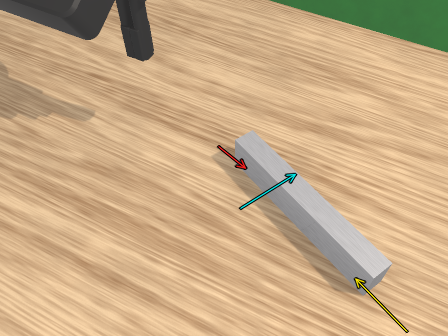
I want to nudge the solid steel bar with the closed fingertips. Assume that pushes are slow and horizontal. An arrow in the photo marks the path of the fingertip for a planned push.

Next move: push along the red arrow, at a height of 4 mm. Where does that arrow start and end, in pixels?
From (218, 146) to (245, 168)

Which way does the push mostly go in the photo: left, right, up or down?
right

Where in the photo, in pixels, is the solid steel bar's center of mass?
(303, 206)

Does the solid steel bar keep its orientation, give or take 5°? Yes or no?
Yes
